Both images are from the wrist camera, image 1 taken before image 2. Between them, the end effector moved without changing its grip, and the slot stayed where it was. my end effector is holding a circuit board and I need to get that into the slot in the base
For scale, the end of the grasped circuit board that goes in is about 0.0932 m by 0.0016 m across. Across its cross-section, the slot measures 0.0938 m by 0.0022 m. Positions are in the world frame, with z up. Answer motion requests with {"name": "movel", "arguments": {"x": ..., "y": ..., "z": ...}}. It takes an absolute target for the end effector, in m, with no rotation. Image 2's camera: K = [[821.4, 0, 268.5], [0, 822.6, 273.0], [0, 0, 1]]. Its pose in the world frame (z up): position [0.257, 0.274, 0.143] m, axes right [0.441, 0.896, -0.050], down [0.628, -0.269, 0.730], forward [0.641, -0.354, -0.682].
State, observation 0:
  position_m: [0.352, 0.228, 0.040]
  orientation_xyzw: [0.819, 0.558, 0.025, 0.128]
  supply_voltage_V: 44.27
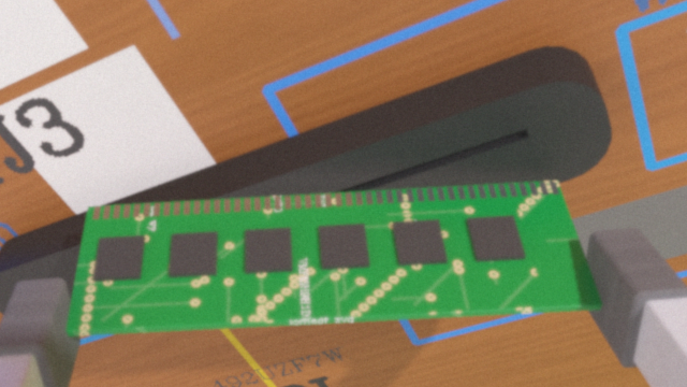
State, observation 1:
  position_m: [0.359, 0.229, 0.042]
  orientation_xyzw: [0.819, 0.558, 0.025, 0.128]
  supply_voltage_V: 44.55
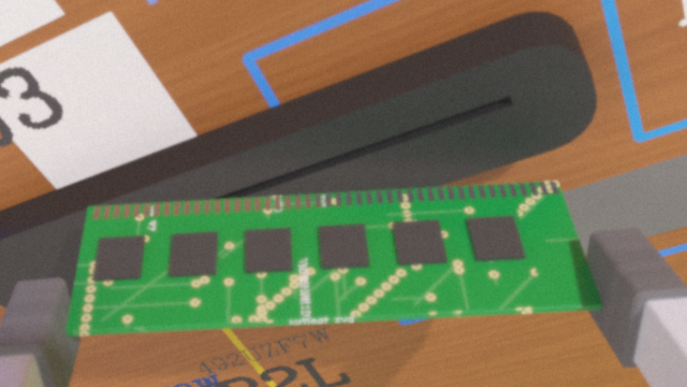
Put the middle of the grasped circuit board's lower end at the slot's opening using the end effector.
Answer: {"name": "movel", "arguments": {"x": 0.358, "y": 0.222, "z": 0.035}}

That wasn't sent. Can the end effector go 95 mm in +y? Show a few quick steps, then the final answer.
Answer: Now at [0.359, 0.229, 0.042]
Move by [0.000, 0.095, 0.000]
x: 0.359 + 0.000 = 0.359
y: 0.229 + 0.095 = 0.324
z: 0.042 + 0.000 = 0.042
=> {"name": "movel", "arguments": {"x": 0.359, "y": 0.324, "z": 0.042}}

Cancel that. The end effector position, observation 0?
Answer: [0.352, 0.228, 0.040]
